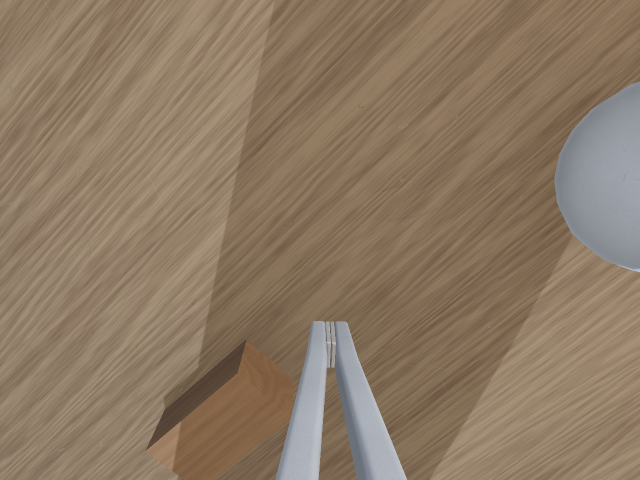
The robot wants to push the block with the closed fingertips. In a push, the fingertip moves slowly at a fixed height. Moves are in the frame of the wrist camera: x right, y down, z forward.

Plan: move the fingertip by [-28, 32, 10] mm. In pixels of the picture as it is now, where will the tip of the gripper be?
[267, 399]

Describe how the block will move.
It slides, and turns clockwise by about 10° (seen from above).
